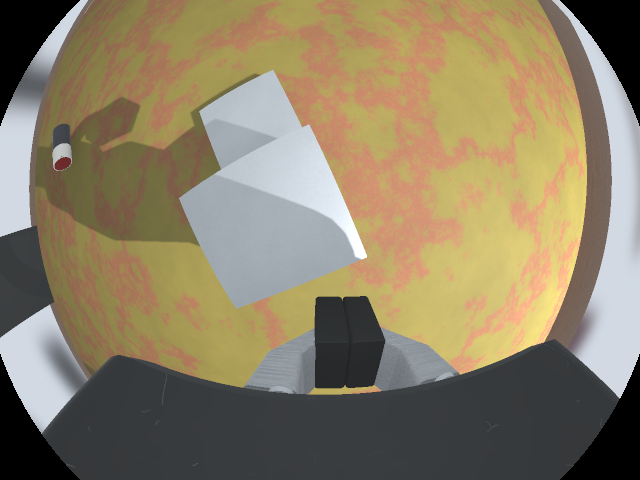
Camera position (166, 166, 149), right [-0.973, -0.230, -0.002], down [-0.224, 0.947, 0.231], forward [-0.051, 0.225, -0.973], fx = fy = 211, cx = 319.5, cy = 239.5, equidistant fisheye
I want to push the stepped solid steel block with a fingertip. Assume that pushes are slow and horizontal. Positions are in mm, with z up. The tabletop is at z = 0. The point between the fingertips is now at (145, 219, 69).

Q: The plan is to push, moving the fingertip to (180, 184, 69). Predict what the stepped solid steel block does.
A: It slides along with almost no turn.
